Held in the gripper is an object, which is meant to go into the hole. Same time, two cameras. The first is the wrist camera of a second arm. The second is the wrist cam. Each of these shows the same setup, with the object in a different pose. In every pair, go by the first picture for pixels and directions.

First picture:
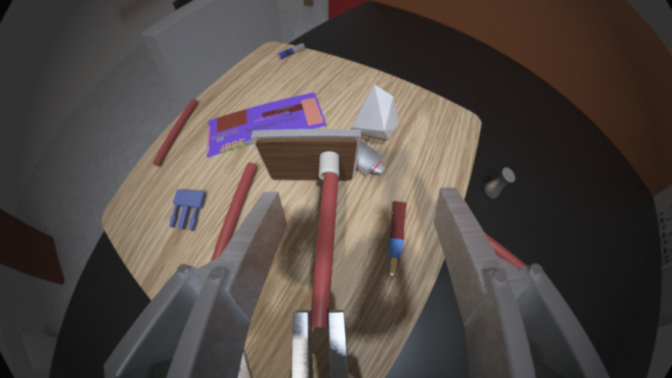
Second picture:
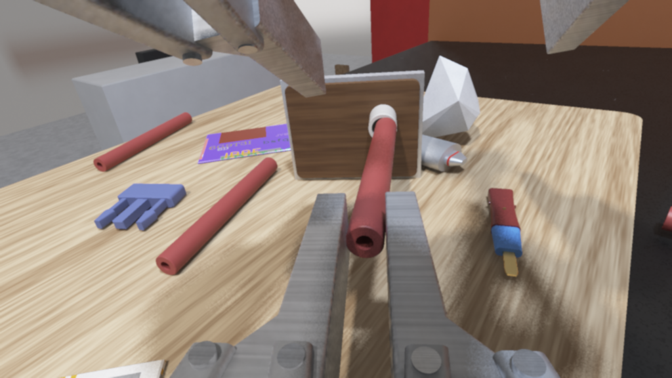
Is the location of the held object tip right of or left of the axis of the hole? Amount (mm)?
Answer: 2 mm right
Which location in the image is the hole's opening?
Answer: (328,176)

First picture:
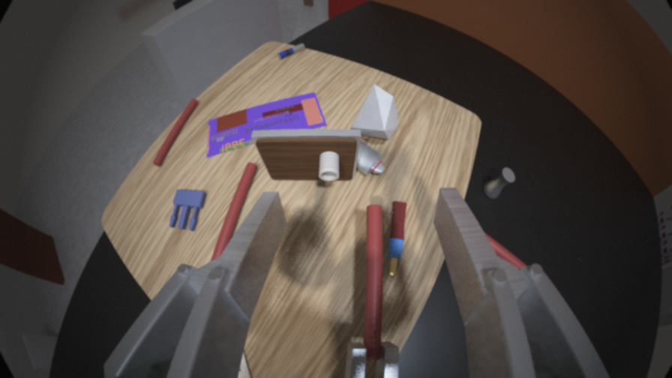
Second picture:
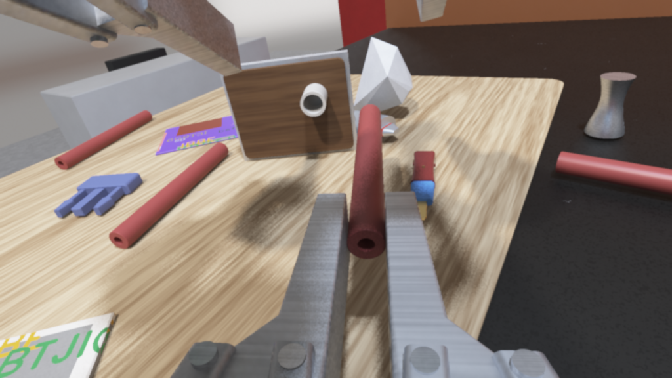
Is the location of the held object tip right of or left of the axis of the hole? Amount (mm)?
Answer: 32 mm right
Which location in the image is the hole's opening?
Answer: (328,176)

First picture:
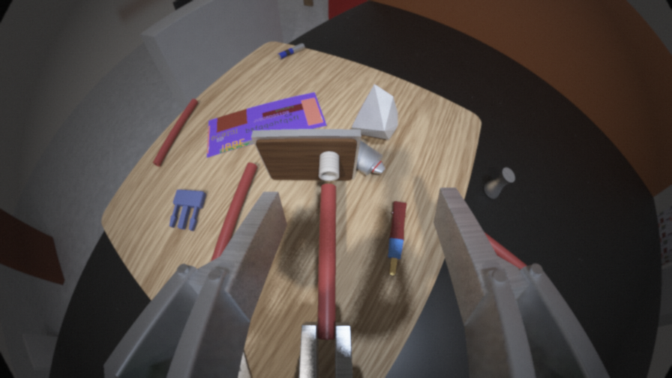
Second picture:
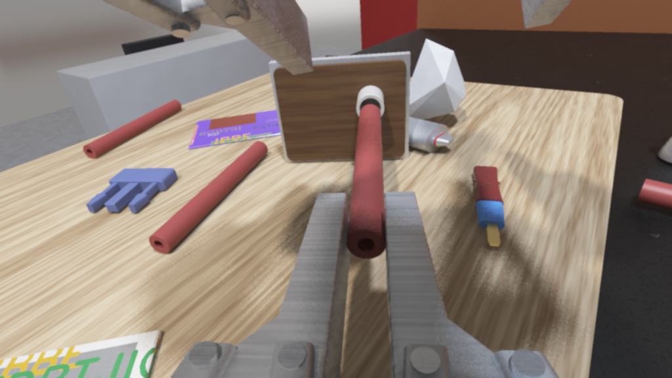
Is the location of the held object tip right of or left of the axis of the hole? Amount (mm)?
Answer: 0 mm
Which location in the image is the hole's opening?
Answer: (328,176)

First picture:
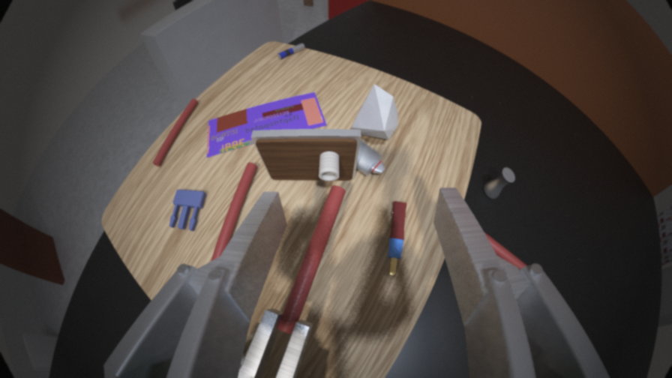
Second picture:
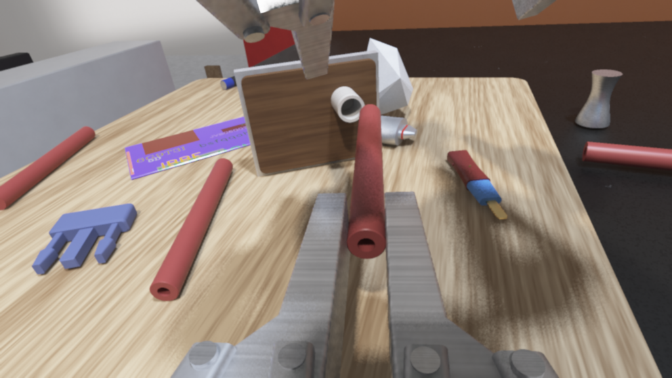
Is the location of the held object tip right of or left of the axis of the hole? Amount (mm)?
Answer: 7 mm right
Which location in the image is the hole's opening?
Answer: (328,176)
